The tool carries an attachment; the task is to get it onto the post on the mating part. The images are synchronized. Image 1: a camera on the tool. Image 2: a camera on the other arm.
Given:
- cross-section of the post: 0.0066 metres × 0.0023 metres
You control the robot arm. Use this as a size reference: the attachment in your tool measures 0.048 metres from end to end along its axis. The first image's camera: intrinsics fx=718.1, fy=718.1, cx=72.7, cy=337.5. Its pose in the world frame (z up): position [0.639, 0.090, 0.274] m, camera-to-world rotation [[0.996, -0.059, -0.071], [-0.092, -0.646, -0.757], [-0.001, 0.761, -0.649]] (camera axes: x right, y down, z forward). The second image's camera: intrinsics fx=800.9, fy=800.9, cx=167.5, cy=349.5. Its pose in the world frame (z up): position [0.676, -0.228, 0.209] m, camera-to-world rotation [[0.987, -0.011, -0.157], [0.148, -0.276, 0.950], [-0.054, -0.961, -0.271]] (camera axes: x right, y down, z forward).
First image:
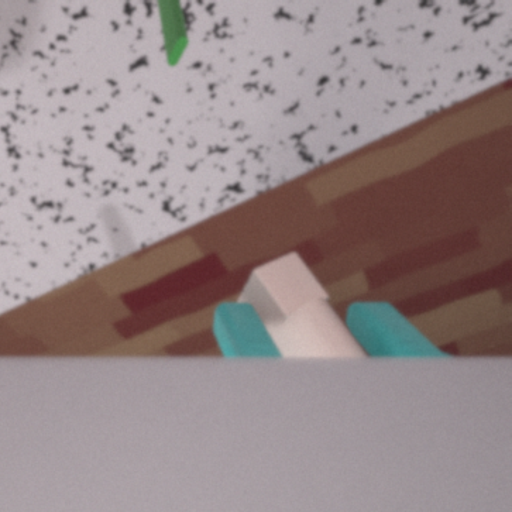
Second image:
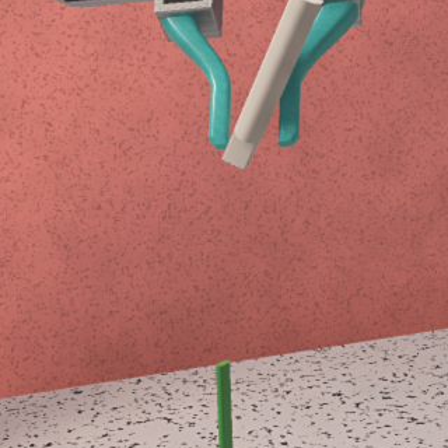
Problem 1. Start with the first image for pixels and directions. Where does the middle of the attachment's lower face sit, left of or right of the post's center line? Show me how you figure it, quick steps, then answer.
Leading end at (262, 280), post at (177, 51)
Gap along the axis ≈ 63.1 mm
Pushed straight on, it lands at (210, 62)
Its miss has a component of 29.6 px right
Scale that way ≈ 5.08 px/mm
Offset = 29.6 / 5.08 = 5.8 mm
Answer: Right
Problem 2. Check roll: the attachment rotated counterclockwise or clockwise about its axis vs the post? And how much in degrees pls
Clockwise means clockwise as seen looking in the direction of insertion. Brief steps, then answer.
Across its leading end, its midline runs from (241, 289) to (282, 271)
Matched to the post, that would run from (245, 284) to (278, 277)
So it's rolled about 22° counterclockwise
Answer: Counterclockwise, 22 deg
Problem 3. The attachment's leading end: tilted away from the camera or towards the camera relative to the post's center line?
Towards
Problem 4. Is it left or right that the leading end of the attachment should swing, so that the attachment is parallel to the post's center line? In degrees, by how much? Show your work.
Leading end at (262, 280)
10 mm back along its center line: (301, 335)
If it were straight, that would be at (274, 331)
The difference has a component of 26.5 px right
At about 7.41 px/mm, that's 26.5 / 7.41 = 3.6 mm
Its back end leans asin(3.6 / 10) = 21° that way, so its leading end points left
Answer: Right, 21 deg
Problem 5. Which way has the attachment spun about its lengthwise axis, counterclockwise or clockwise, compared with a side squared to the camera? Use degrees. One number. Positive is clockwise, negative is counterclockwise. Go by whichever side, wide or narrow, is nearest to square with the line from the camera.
32
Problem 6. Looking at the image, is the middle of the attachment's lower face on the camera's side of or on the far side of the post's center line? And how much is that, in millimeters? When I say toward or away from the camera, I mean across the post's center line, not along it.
Far side, 4.3 mm
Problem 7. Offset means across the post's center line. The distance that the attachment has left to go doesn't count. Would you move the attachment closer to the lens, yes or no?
Yes
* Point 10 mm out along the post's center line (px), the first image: (182, 77)
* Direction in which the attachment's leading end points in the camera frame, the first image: [-0.45, -0.81, 0.38]
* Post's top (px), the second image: (222, 363)
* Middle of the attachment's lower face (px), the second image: (237, 159)
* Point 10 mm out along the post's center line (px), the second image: (221, 333)
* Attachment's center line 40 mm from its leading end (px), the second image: (295, 24)
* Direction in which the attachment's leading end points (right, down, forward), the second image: [-0.34, 0.75, 0.56]
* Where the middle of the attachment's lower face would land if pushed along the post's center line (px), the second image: (243, 365)
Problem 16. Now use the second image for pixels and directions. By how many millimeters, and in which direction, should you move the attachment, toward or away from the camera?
3.4 mm away from the camera
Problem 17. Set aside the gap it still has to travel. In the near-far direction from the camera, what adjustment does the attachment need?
Move it farther from the camera.
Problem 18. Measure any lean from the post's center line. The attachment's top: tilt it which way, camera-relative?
Away from the camera.
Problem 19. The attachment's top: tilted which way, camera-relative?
Toward the camera.
